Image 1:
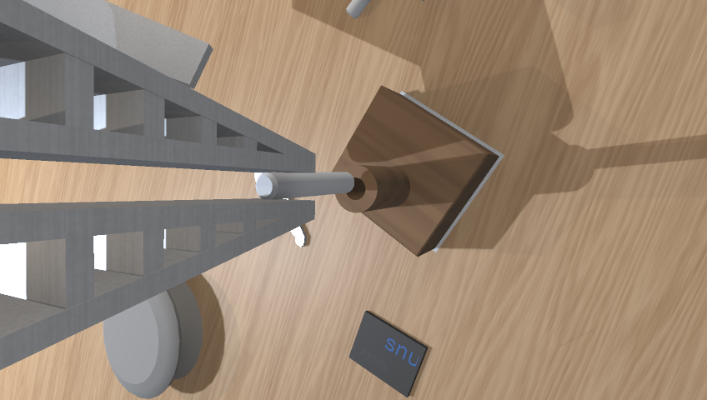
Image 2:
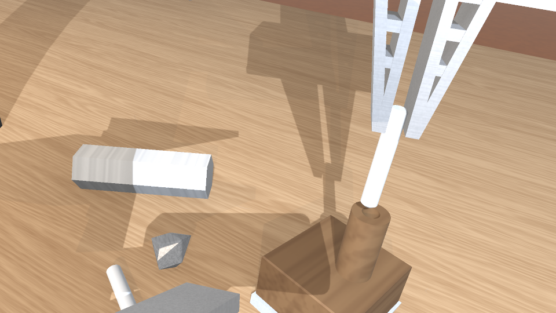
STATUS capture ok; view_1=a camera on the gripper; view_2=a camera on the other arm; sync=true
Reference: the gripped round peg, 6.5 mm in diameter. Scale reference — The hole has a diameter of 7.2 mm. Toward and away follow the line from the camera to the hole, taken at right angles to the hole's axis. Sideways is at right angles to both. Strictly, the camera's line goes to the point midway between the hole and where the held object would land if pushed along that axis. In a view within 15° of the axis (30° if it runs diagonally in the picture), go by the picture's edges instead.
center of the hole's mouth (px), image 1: (355, 188)
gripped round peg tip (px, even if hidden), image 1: (346, 182)
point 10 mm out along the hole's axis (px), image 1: (339, 189)
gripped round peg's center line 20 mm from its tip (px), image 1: (311, 184)
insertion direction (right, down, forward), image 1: [0.46, -0.05, 0.89]
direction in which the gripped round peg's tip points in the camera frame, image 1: [0.46, -0.06, 0.88]
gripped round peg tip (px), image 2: (368, 204)
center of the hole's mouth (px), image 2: (371, 212)
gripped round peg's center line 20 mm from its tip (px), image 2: (382, 158)
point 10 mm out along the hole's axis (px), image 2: (377, 191)
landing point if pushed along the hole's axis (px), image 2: (365, 213)
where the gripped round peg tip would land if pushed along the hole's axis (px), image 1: (352, 182)
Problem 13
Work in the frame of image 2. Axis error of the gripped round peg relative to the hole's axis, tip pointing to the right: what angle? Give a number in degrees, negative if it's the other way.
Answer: -1
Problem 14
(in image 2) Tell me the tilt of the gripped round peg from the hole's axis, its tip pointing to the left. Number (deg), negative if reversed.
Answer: 1
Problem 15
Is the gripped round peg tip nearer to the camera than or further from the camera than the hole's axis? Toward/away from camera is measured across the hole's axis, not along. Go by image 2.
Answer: nearer
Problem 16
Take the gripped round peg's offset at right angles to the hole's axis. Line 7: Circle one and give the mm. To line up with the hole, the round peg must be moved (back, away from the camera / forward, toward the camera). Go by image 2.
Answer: Back, away from the camera, 1.3 mm
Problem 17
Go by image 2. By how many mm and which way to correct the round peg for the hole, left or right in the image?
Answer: 1.9 mm right
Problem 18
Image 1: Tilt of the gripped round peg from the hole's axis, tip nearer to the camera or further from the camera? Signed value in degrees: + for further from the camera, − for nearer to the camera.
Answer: 0
